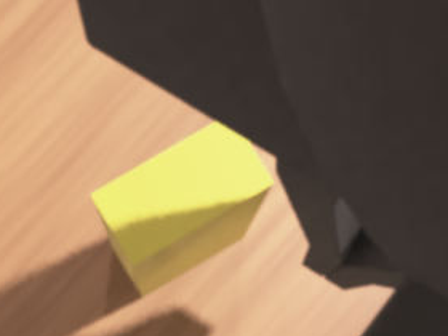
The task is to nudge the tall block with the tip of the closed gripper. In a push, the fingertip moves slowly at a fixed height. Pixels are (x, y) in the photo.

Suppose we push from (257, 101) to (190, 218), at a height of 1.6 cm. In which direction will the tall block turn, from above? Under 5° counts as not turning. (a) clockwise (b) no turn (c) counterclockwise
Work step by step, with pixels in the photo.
In the photo, it goes mostly down.
The center of mass is at (179, 220). Projected to the push's height, it's at (178, 235).
The push's line passes through the center of mass.
Pushing down, through the center of mass, slides it with almost no turn.
Answer: b
